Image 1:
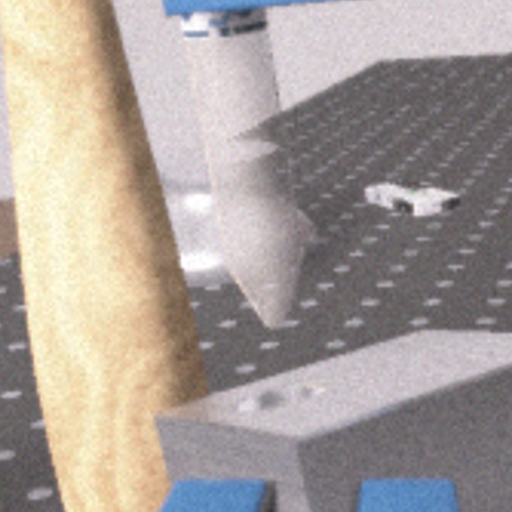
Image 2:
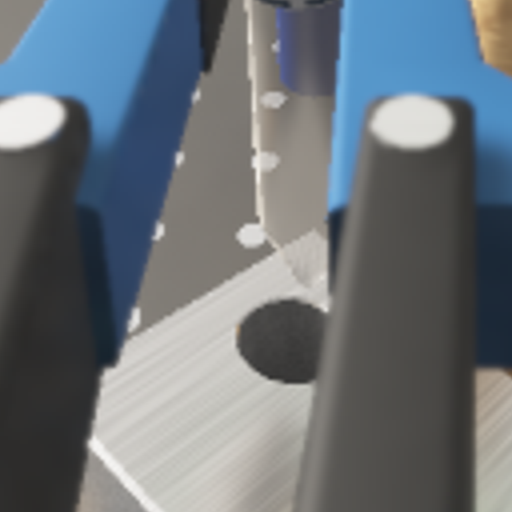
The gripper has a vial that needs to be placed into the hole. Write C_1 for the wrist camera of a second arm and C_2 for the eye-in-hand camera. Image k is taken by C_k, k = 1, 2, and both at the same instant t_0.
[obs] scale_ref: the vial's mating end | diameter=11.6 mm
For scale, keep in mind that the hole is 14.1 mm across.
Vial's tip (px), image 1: [276, 325]
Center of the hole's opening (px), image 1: [277, 397]
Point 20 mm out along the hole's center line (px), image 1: [249, 269]
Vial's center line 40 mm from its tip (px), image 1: [230, 54]
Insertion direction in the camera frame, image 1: [0.18, 0.95, 0.24]
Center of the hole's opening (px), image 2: [292, 338]
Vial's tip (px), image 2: [309, 278]
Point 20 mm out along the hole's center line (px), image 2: [314, 205]
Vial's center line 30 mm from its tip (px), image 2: [302, 78]
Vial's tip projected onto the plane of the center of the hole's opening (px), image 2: [297, 350]
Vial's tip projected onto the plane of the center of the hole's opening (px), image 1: [291, 394]

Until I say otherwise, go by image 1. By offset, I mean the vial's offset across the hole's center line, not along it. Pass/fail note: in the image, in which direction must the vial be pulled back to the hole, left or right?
Left

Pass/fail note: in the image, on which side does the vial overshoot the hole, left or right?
Right

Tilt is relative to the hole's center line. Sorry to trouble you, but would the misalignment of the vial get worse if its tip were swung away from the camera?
Yes

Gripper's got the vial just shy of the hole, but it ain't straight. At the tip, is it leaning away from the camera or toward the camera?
Away

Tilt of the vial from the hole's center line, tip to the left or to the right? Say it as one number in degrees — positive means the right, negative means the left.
-2

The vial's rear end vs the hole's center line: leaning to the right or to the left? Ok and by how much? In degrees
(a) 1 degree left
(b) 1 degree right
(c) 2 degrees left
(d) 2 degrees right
d

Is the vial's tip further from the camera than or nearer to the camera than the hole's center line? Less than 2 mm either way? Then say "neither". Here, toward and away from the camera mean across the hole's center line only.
neither
